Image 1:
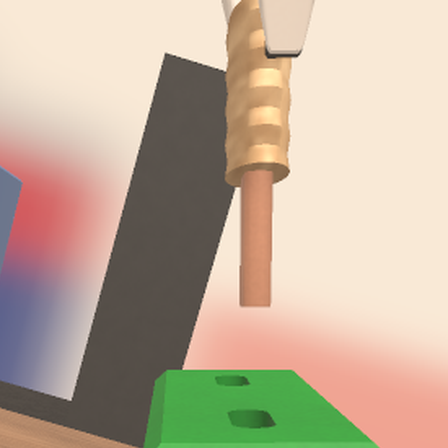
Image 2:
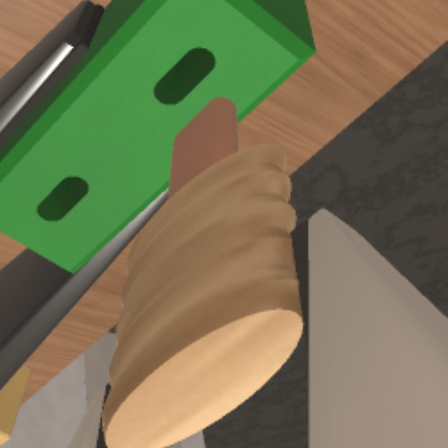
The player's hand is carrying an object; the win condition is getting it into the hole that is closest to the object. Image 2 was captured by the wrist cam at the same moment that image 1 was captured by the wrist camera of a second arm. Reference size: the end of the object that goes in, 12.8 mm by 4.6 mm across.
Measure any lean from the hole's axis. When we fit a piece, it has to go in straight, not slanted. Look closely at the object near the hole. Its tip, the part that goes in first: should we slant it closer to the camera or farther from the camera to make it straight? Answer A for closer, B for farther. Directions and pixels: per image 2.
A
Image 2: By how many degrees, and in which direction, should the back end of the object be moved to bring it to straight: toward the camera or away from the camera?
2°, away from the camera
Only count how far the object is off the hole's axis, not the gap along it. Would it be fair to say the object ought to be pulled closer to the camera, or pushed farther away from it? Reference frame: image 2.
pulled
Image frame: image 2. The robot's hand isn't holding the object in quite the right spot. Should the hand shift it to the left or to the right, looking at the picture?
It should shift it to the left.
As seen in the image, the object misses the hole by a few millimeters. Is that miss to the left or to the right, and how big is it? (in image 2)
To the right, 4.1 mm
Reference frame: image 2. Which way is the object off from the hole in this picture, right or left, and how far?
Right, 4.1 mm
